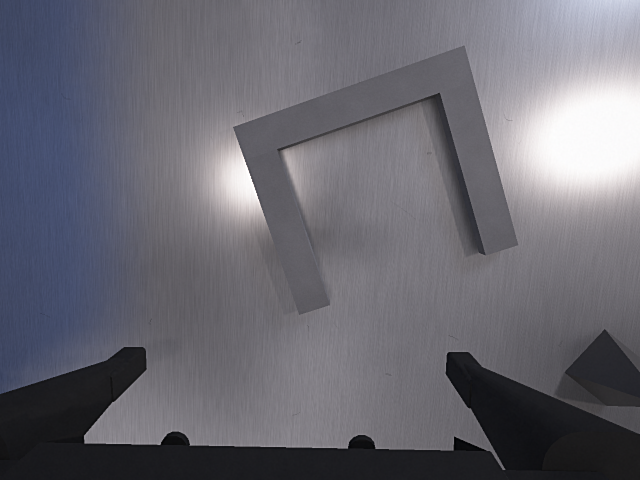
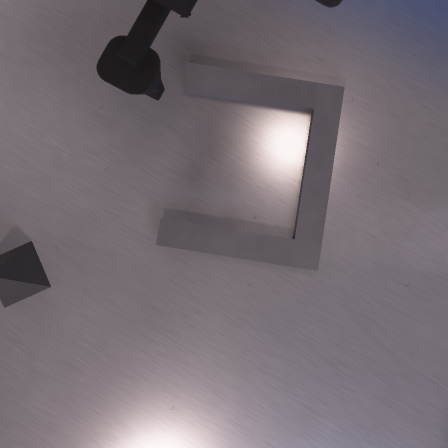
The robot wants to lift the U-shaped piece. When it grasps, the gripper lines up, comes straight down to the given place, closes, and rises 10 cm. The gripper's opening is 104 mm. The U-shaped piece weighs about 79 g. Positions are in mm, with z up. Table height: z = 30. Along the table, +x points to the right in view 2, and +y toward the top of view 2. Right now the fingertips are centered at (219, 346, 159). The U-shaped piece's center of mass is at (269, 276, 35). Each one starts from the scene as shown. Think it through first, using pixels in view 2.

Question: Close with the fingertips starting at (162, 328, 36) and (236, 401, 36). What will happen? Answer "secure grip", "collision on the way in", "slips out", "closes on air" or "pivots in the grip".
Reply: Open fingertips: (139, 106) and (230, 21)
Their height above the table: 6 mm
Way in: clear.
The fingers overlap it by 5 mm from their tips.
They meet a corner or a slope.
That's too steep for friction to hold.
Answer: slips out

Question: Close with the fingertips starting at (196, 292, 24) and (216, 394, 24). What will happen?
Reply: Open fingertips: (182, 154) and (206, 36)
Their height above the table: -6 mm
Way in: a finger hits the table at (186, 154).
Answer: A finger hits the table on the way in.

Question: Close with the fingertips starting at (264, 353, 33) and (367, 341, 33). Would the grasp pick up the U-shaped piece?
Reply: Open fingertips: (262, 79) and (387, 92)
Their height above the table: 3 mm
Way in: a finger hits the U-shaped piece at (254, 79).
Answer: No.
